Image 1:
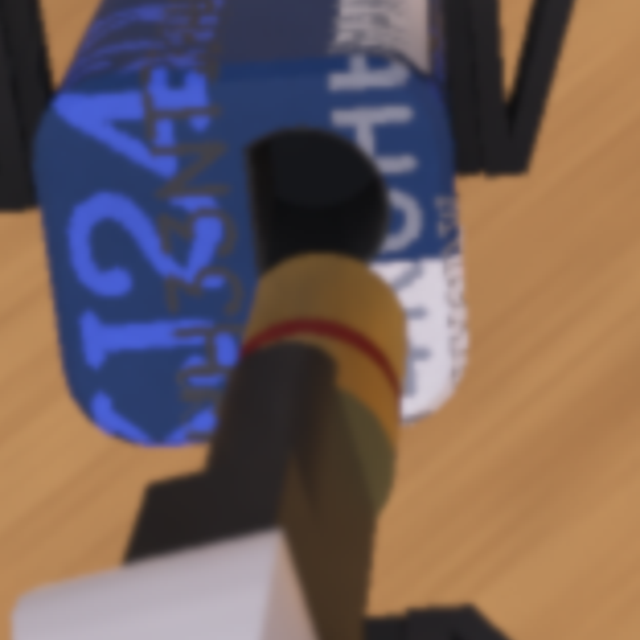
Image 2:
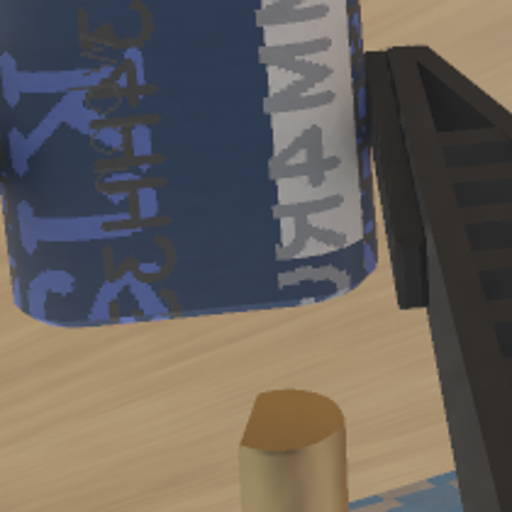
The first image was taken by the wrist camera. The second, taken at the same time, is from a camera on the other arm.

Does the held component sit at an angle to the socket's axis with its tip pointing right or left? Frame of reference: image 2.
Right
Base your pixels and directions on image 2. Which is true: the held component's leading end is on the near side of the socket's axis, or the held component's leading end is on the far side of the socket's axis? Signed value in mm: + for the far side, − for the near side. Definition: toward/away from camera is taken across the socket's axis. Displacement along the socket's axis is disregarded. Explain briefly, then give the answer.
Image 2: tip at (282, 419), socket at (247, 259)
Image 1: tip at (325, 330), socket at (304, 210)
Let g be the gap along the axis, d the offset away from image 2's camera, and s the offset to the right in image 2
s ≈ 1.7 mm
In image 2 it looks 13.4 mm out along the axis: 0.92 g - 0.4 d = 13.4
In image 1 it looks 7.4 mm out along the axis: 0.3 g + 0.94 d - 0.17 s = 7.4
Solving: g = 15.9 mm, d = 3.1 mm
Answer: 3.1
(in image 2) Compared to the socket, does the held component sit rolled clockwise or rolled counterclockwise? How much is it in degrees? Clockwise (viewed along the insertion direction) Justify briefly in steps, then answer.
Across its tip, its midline runs from (236, 418) to (328, 420)
Matched to the socket, that would run from (235, 422) to (329, 415)
So it's rolled about 10° counterclockwise
Answer: Counterclockwise, 10 degrees
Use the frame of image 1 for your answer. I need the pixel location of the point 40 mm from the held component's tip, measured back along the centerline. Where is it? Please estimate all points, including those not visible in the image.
(272, 613)
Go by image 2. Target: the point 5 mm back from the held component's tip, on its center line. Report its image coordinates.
(285, 472)
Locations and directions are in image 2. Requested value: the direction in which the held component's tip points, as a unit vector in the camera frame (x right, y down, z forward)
[-0.03, -0.98, -0.19]
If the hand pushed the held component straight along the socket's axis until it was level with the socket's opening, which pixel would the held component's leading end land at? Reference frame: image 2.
(267, 242)
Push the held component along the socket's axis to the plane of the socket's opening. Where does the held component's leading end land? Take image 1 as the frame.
(331, 251)
